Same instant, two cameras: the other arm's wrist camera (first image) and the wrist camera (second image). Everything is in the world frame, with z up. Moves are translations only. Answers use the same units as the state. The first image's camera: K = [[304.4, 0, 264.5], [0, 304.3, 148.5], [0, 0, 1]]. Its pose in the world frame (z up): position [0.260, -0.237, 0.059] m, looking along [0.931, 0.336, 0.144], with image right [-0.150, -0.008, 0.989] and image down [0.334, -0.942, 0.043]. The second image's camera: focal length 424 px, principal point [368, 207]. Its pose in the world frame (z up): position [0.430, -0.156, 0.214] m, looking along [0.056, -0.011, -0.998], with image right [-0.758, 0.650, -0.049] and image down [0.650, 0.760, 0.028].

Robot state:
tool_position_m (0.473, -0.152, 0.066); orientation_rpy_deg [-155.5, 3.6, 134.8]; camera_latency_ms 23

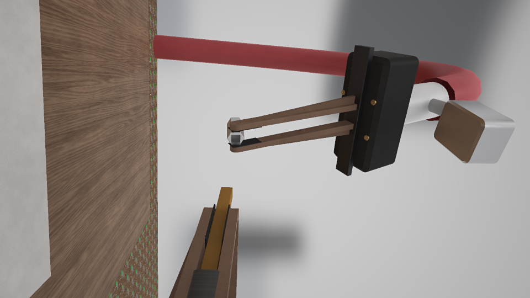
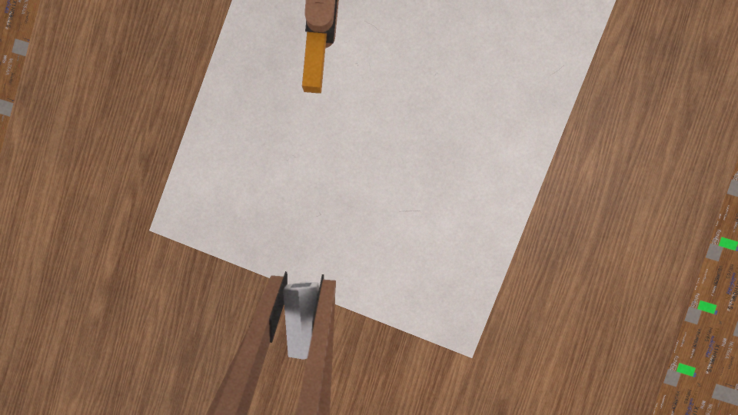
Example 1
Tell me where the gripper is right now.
(0.473, -0.152, 0.066)
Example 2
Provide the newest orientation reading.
[-155.5, 3.6, 134.8]
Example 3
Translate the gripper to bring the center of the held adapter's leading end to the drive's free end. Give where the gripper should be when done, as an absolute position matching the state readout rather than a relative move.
(0.426, -0.202, 0.060)
